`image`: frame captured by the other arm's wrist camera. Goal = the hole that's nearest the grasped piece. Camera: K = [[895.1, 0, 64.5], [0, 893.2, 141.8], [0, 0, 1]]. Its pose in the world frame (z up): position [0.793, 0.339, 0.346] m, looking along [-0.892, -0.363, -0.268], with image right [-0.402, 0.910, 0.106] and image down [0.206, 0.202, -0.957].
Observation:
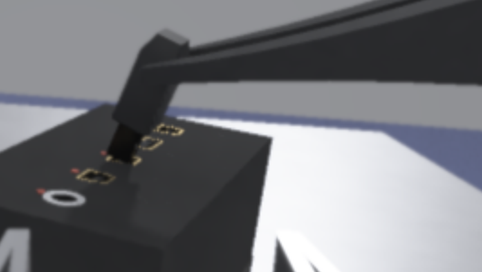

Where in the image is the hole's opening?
(124, 159)
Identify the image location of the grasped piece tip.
(120, 155)
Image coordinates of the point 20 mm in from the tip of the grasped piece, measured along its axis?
(145, 98)
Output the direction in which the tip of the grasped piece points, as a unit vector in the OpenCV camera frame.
[-0.34, 0.84, 0.42]
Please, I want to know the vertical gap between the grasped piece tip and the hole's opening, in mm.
1.3
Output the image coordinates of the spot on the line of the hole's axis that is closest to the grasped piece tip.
(124, 154)
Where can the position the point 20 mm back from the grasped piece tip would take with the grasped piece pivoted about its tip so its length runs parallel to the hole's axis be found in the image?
(128, 91)
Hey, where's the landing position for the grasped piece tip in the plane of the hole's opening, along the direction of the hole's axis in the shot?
(119, 160)
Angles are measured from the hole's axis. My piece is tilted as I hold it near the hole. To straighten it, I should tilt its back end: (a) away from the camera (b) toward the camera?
a
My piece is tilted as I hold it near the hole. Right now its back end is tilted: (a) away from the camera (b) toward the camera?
b
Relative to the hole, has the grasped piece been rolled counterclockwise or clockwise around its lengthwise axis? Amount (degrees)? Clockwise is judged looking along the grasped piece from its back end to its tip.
Unclear from this view: probably between 24 degrees clockwise and 9 degrees counterclockwise. I'd look again from closer, or from another side.
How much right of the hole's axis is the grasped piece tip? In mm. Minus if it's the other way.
-1.3
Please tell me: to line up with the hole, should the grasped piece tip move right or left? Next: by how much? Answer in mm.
1.3 mm right
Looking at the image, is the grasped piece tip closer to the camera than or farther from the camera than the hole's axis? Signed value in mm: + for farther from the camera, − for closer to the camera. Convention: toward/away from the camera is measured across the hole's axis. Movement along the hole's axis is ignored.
-1.8
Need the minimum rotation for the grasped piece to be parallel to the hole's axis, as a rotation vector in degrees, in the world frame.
[17, -4, 0]
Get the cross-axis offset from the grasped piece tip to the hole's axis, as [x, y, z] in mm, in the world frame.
[-2.2, 0.7, 0.0]
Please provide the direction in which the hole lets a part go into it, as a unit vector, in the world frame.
[0.00, 0.00, -1.00]
